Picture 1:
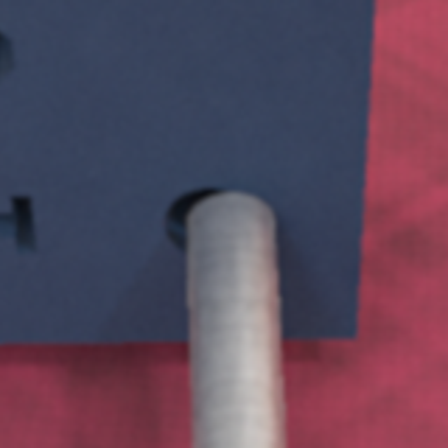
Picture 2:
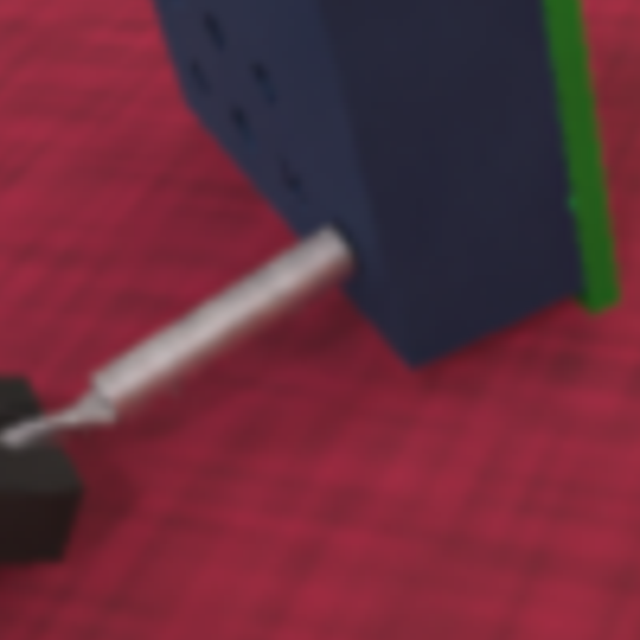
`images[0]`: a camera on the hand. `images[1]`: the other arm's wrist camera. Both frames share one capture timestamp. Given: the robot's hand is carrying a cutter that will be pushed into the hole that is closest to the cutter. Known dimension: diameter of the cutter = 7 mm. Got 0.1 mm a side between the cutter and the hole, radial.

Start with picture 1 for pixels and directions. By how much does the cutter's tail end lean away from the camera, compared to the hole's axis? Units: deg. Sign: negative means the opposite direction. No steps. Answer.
10

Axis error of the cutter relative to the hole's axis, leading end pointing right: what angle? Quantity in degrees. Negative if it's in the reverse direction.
-1

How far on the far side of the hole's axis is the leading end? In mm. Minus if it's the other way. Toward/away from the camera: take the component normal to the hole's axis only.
-1.2
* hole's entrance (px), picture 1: (208, 223)
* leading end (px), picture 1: (230, 216)
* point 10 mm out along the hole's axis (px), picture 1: (208, 302)
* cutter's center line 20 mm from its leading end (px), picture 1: (237, 416)
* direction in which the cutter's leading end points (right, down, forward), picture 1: [-0.03, -0.84, 0.55]
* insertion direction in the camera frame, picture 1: [-0.02, -0.72, 0.69]
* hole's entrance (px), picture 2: (347, 246)
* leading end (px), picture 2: (347, 247)
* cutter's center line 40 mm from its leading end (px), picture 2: (69, 425)
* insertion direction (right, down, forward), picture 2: [0.82, -0.41, 0.39]
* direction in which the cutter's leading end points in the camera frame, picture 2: [0.79, -0.55, 0.27]
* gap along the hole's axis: 0.6 mm
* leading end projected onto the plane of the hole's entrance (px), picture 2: (351, 245)
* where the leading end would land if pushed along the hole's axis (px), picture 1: (230, 211)
